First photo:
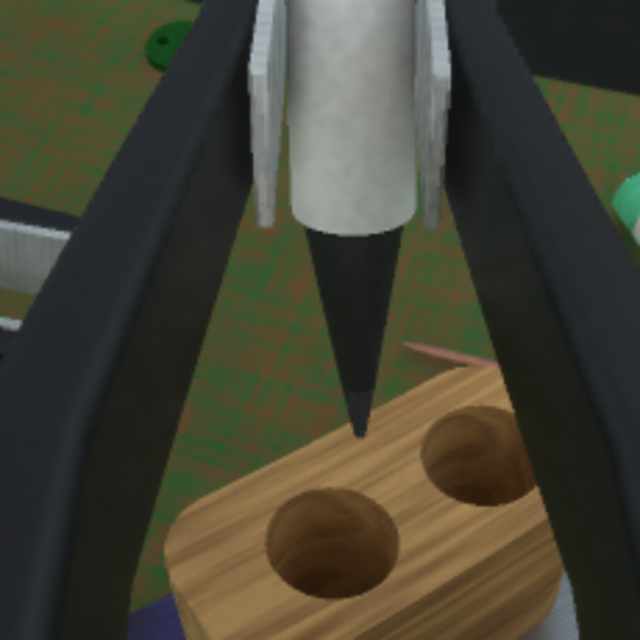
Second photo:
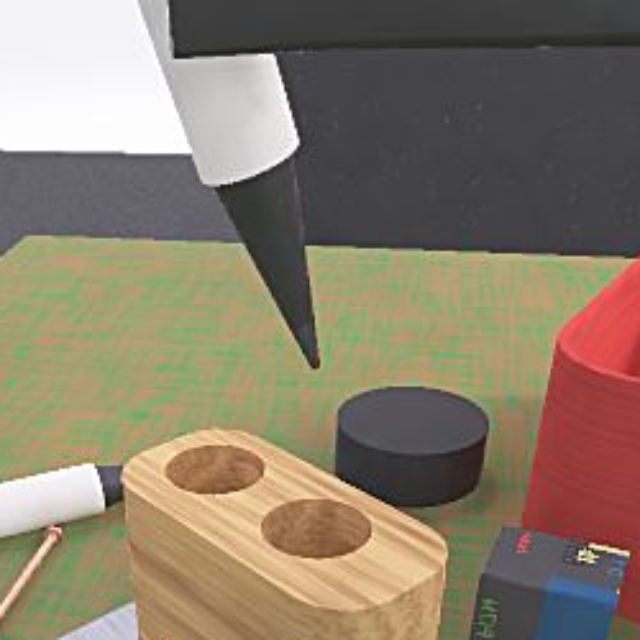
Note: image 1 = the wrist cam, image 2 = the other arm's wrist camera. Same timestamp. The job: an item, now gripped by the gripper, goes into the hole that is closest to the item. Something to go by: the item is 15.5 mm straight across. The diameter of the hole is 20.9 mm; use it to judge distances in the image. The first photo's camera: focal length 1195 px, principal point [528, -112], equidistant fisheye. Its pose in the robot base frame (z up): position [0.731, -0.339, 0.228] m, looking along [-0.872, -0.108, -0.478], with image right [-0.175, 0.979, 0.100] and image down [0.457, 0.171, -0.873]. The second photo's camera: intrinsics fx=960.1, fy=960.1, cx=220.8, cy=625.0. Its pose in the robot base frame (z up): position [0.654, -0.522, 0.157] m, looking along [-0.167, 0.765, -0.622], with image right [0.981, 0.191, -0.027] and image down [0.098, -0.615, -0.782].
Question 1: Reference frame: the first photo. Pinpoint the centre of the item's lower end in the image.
[360, 435]
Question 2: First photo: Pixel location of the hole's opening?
[332, 542]
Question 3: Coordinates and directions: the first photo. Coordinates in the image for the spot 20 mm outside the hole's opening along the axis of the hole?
[329, 475]
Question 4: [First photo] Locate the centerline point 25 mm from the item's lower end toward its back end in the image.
[355, 280]
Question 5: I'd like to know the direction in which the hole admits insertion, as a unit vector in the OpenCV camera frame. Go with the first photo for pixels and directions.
[-0.10, 0.87, 0.48]
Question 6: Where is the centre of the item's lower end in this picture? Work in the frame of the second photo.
[315, 367]
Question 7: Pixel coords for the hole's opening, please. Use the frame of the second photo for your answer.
[316, 527]
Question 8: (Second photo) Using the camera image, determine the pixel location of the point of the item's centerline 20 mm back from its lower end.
[280, 258]
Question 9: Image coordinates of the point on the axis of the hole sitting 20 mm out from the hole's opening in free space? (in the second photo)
[319, 430]
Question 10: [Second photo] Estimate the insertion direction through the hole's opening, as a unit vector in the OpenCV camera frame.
[0.03, 0.78, 0.62]
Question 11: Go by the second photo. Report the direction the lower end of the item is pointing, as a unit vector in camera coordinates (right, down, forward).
[0.34, 0.70, 0.63]
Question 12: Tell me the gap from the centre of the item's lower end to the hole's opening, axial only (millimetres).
29.9
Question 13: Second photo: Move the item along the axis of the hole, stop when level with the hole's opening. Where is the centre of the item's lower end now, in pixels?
[310, 515]
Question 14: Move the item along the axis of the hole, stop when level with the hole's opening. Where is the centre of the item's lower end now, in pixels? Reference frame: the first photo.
[360, 540]
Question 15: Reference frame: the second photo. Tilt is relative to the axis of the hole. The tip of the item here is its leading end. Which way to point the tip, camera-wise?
Toward the camera.
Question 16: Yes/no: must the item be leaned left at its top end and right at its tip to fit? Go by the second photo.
no
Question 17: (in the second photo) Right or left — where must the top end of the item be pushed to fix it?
It must be pushed to the right.
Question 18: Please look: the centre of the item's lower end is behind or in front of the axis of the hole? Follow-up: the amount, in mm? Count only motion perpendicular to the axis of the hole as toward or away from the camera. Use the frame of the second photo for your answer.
4.2 mm behind
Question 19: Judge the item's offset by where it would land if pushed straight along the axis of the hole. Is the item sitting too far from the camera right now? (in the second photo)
Yes
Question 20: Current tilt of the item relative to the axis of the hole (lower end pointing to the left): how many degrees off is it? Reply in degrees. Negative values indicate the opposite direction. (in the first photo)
-1
